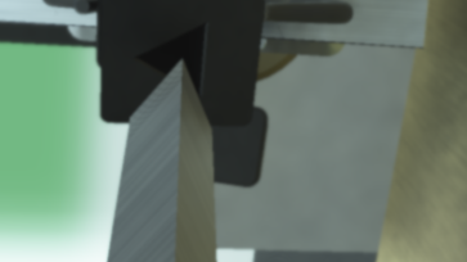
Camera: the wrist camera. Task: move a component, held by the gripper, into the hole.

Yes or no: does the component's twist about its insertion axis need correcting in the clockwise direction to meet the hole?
Yes
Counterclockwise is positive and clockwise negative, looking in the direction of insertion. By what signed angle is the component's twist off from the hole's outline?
+24.8°
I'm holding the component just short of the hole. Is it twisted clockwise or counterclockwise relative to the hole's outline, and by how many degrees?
Counterclockwise, 24.8 degrees.
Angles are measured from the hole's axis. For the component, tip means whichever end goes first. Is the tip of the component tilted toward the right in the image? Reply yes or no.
yes
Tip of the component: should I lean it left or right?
Left.
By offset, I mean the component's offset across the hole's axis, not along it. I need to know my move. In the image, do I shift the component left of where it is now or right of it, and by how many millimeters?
Right of it, 2 mm
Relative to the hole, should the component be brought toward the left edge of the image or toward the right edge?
It should be brought toward the right edge.
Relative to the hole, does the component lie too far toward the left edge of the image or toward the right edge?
It lies too far toward the left edge.
